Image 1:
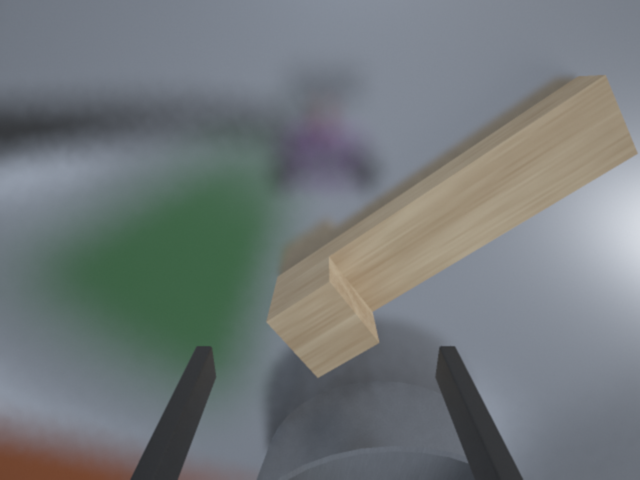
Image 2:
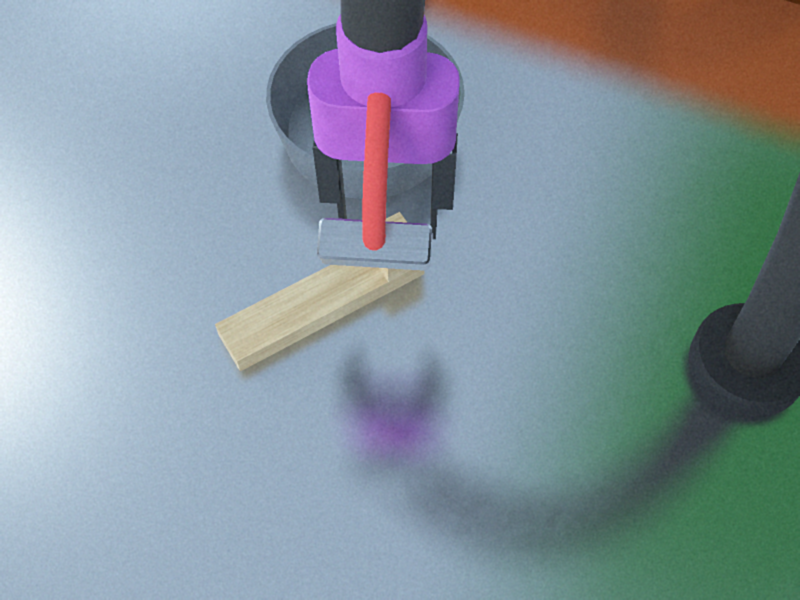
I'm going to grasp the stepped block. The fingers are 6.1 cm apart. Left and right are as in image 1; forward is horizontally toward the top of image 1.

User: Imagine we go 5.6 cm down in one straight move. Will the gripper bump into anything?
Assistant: No.
